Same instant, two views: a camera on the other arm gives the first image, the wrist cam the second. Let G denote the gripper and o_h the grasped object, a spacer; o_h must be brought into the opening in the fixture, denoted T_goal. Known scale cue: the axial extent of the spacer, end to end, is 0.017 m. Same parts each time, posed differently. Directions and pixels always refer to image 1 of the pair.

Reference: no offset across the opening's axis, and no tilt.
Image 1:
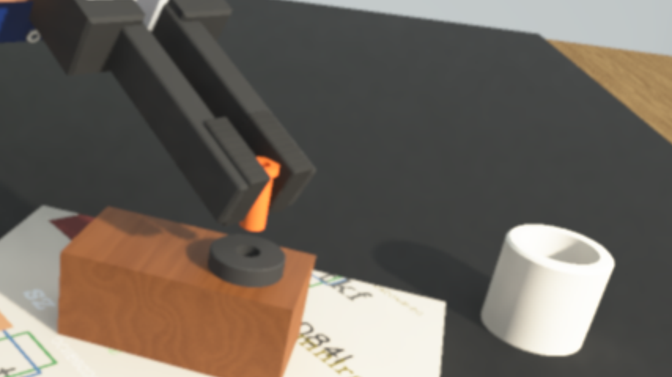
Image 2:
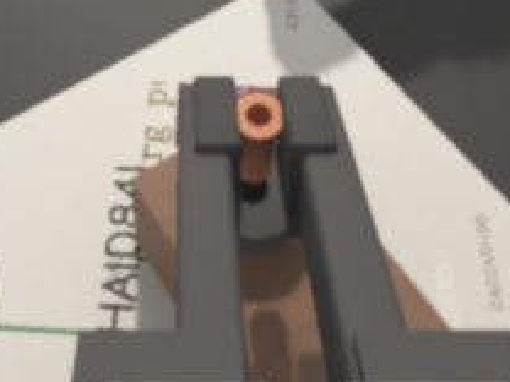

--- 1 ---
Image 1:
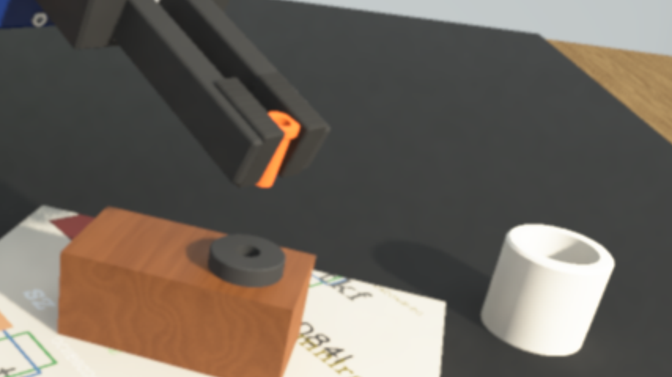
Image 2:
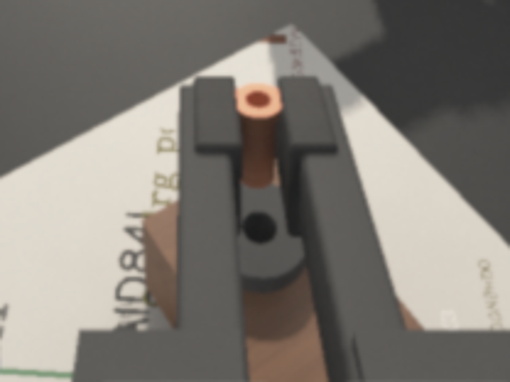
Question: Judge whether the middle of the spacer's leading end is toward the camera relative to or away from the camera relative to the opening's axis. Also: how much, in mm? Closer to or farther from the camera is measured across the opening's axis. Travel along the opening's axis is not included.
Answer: 2.1 mm away
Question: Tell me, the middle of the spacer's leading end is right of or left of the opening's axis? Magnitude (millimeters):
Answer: 0.2 mm right
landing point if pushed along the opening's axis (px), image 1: (249, 247)

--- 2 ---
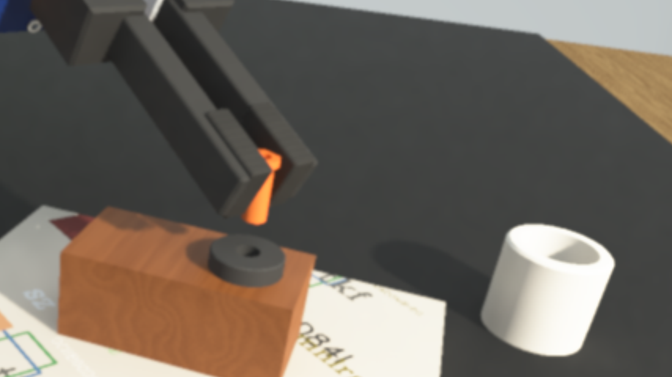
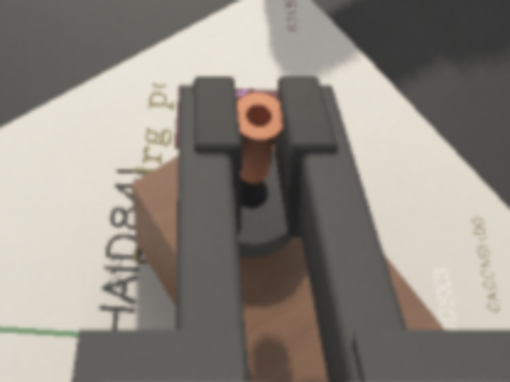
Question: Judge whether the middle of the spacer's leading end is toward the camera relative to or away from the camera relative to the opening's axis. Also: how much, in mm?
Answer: 0.0 mm
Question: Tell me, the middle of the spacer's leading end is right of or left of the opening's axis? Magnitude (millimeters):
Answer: 0.0 mm
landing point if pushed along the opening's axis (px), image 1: (248, 251)

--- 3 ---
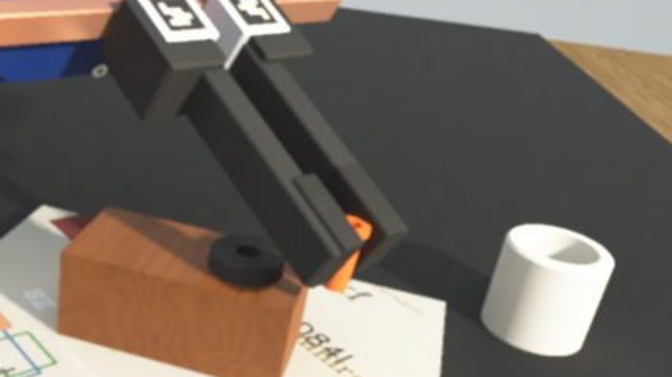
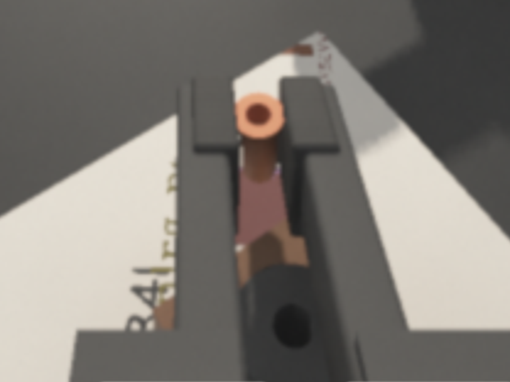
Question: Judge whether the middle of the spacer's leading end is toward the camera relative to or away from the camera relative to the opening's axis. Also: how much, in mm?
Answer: 13.9 mm toward
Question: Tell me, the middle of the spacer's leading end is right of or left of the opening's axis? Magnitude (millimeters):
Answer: 23.2 mm right
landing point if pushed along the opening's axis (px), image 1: (332, 292)

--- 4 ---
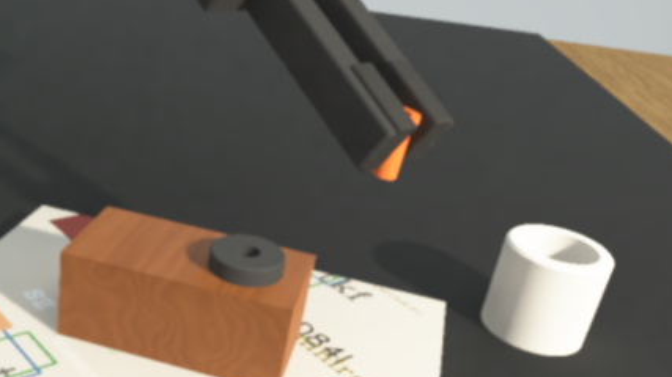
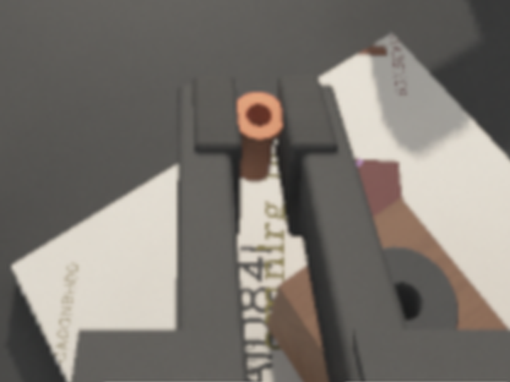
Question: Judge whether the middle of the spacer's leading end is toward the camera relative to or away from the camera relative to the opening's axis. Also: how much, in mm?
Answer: 13.6 mm away
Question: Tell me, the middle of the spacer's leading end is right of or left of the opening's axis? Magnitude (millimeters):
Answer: 31.1 mm right
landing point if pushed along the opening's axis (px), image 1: (365, 251)

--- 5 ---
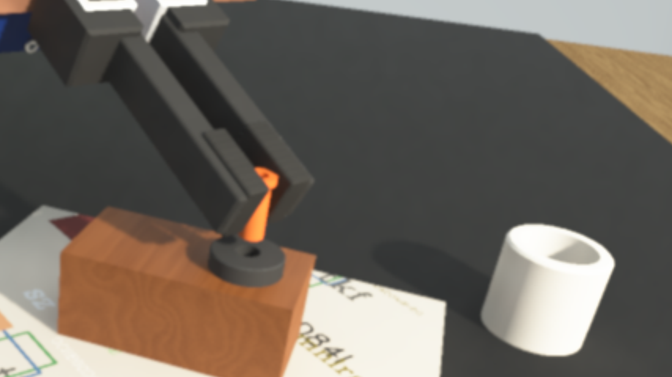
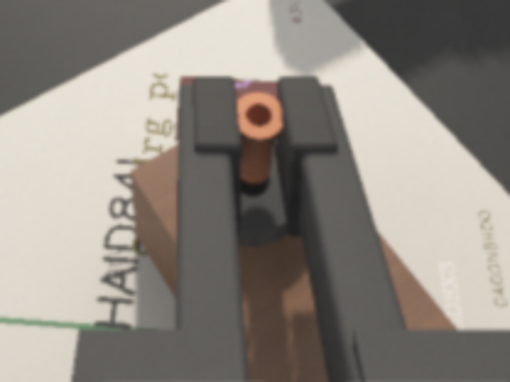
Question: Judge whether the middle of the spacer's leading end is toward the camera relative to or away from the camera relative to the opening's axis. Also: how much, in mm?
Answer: 0.1 mm toward
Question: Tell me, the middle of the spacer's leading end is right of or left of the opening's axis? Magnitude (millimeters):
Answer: 0.1 mm right
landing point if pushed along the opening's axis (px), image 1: (248, 251)
